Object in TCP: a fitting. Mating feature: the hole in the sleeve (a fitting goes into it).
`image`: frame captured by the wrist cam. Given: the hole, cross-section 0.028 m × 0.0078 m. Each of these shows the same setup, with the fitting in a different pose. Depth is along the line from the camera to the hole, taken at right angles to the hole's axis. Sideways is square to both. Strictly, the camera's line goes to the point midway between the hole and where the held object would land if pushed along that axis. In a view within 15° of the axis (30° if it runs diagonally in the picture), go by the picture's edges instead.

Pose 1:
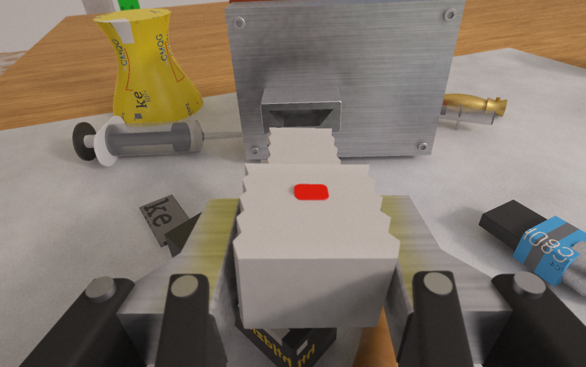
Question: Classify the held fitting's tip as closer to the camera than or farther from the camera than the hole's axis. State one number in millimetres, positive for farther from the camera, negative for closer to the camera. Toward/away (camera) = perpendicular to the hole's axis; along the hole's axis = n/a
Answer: -5.4
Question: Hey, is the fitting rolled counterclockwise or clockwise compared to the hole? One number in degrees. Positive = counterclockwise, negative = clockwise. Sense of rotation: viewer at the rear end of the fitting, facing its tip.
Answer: -4
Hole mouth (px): (301, 118)

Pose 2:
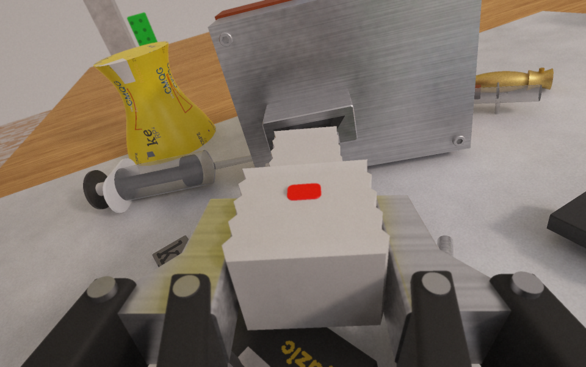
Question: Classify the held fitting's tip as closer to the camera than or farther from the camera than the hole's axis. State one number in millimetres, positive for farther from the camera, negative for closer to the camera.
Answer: -1.3
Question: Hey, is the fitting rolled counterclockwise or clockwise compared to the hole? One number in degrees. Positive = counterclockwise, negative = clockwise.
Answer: -7
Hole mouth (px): (310, 131)

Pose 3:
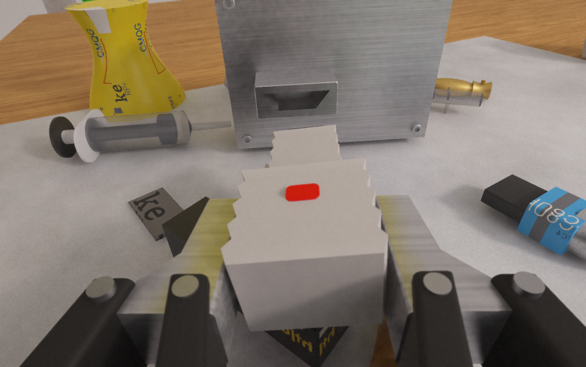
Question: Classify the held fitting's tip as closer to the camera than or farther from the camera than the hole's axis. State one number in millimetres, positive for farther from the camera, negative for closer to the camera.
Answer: +2.8
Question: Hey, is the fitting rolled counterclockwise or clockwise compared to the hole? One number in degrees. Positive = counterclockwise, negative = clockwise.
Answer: +5
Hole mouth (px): (296, 101)

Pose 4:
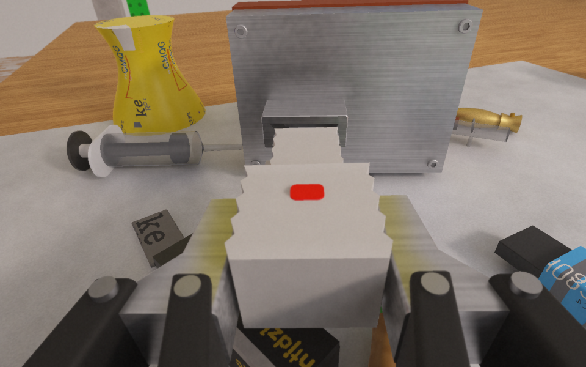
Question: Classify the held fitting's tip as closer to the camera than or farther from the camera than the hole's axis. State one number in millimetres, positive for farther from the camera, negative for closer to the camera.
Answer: -6.2
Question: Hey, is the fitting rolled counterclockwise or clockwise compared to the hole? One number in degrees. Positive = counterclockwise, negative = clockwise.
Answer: +1
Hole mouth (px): (304, 132)

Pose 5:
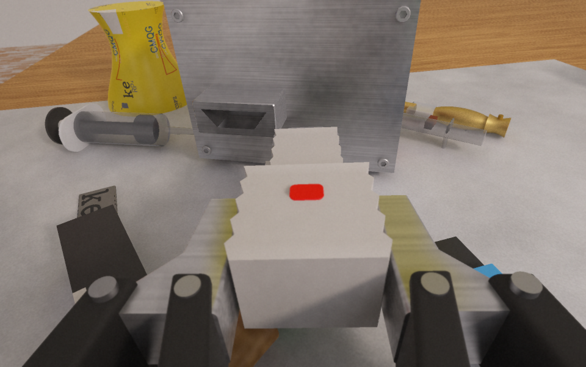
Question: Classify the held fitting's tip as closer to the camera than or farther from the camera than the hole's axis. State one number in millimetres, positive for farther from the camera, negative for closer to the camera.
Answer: -16.9
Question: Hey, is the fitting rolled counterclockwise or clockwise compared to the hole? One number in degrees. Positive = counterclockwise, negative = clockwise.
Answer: +1
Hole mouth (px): (234, 119)

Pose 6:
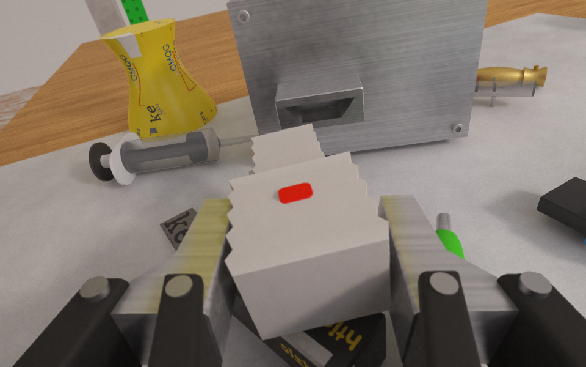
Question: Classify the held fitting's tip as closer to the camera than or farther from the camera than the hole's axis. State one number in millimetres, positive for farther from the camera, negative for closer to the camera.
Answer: +2.8
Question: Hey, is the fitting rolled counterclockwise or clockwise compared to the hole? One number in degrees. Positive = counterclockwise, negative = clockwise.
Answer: +2
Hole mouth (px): (320, 111)

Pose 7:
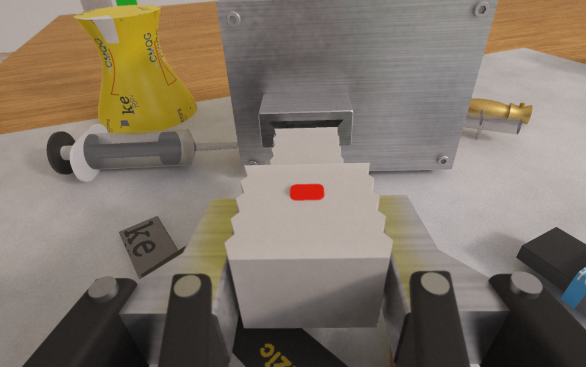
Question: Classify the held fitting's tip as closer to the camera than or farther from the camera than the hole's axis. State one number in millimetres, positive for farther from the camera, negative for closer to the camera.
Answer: 0.0
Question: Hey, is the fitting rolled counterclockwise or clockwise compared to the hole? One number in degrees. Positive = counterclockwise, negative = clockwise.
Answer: 0
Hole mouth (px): (305, 130)

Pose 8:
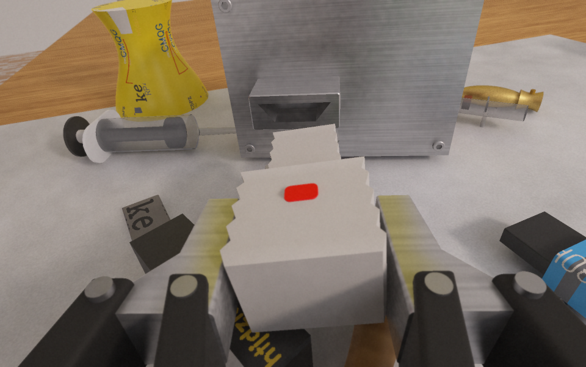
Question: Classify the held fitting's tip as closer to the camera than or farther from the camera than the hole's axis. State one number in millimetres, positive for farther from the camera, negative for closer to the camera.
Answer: +2.8
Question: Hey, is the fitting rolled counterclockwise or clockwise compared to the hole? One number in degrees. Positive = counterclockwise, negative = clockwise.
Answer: +5
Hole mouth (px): (294, 112)
